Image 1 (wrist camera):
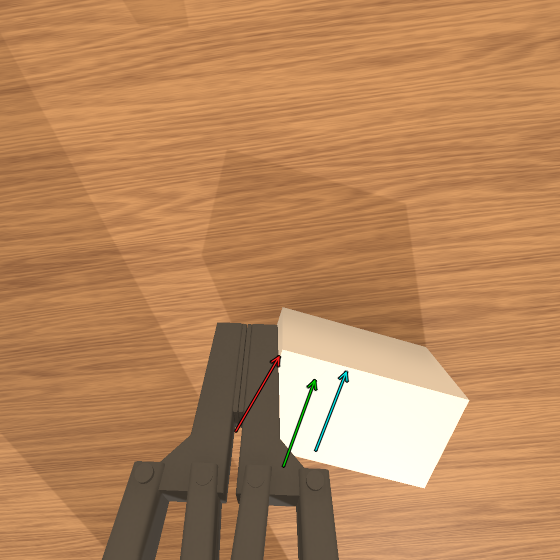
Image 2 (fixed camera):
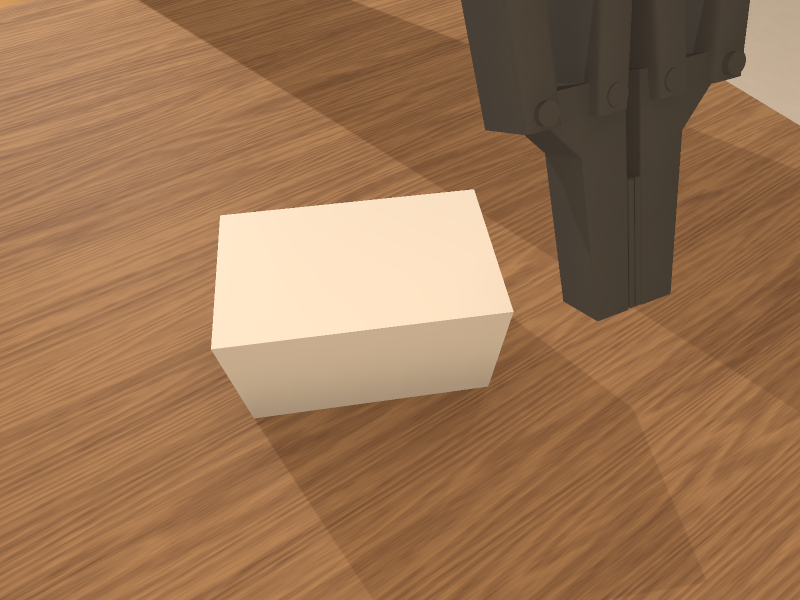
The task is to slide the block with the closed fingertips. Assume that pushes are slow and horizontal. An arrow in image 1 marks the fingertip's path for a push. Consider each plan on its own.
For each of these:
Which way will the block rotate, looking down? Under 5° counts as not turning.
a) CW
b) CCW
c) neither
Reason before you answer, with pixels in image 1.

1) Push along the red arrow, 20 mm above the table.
Center of mass: (348, 390)
Path: (235, 431) to (278, 357)
Looking along the push, its line passes 41 mm left of the center of mass.
Pushing on the left turns it clockwise.
Answer: a

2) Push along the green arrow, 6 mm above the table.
Center of mass: (348, 390)
Path: (283, 466) to (314, 380)
Looking along the push, its line passes 14 mm left of the center of mass.
Pushing on the left turns it clockwise.
Answer: a
